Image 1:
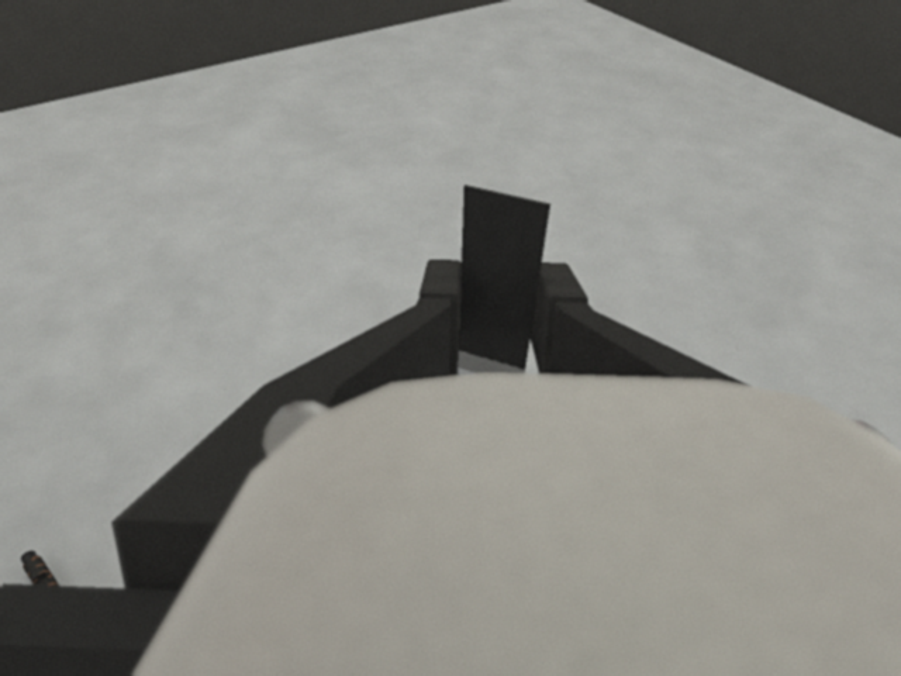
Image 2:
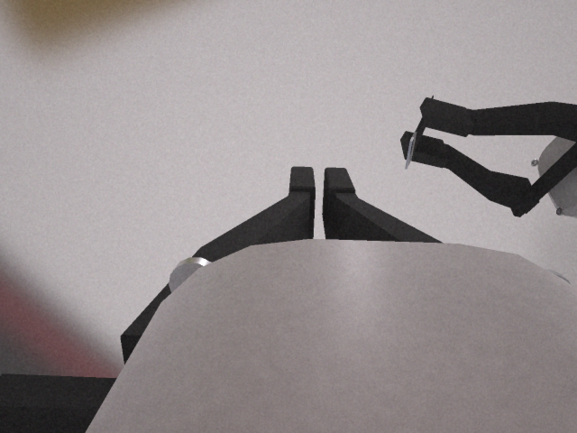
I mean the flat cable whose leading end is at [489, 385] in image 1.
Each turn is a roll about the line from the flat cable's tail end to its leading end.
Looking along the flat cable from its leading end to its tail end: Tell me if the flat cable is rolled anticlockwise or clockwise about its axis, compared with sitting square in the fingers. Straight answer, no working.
anticlockwise
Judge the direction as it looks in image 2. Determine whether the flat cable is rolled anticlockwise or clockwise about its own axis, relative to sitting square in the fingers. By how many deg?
19 deg anticlockwise
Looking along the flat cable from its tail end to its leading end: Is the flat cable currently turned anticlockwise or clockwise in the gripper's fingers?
clockwise
